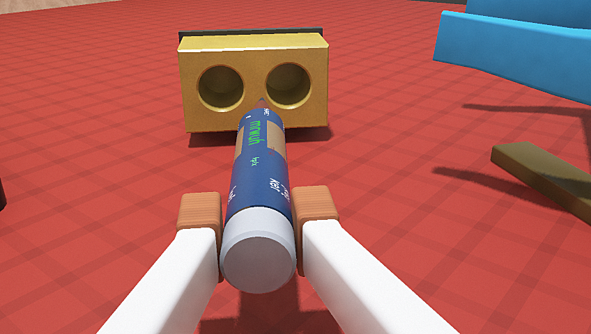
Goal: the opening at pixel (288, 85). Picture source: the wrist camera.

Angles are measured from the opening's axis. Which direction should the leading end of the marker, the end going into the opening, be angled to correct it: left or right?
left
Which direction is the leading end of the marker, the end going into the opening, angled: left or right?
right
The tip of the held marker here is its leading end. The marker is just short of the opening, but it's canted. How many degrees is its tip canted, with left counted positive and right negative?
-3°
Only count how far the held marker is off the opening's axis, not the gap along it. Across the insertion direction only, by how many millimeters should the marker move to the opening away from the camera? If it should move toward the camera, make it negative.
+4 mm
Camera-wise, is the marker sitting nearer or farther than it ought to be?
nearer
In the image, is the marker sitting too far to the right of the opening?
No
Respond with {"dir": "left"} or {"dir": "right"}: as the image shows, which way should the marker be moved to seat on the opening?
{"dir": "right"}
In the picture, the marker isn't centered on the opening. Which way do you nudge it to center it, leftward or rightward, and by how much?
Rightward, 14 mm
